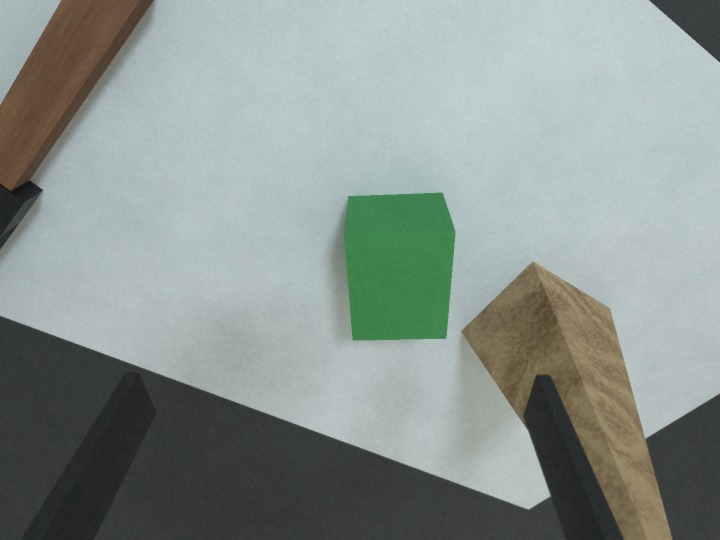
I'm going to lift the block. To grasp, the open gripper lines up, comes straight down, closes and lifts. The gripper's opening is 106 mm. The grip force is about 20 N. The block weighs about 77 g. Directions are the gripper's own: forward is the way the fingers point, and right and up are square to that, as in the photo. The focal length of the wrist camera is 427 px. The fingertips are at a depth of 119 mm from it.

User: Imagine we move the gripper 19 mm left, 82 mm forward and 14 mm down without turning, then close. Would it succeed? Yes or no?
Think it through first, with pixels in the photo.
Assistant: Open fingertips: (195, 269) and (425, 269)
Their height above the table: 19 mm
Way in: a finger hits the block at (430, 306).
Answer: No
